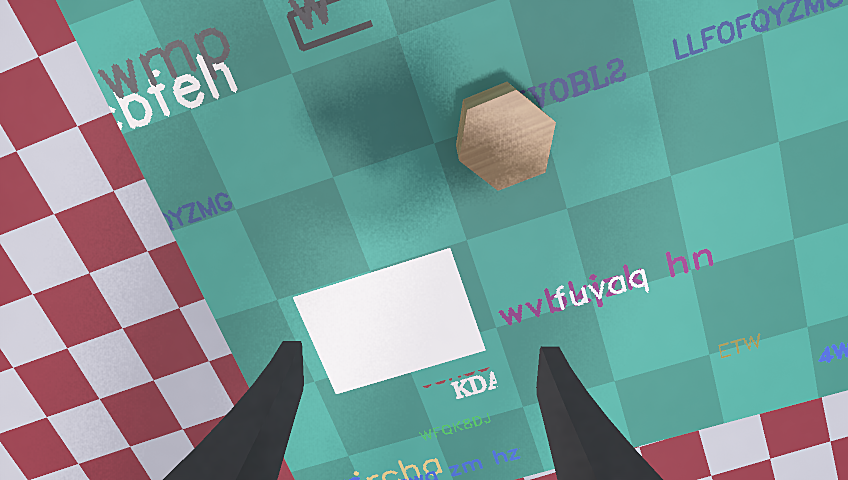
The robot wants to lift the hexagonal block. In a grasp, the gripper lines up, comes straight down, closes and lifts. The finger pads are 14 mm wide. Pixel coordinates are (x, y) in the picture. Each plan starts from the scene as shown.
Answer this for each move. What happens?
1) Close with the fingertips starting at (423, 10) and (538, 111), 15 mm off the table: A finger hits the hexagonal block on the way in.
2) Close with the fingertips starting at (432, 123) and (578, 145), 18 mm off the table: It's held firmly, and lifts cleanly.
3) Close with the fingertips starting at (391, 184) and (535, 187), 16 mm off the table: A finger catches its edge, and pushes it aside.
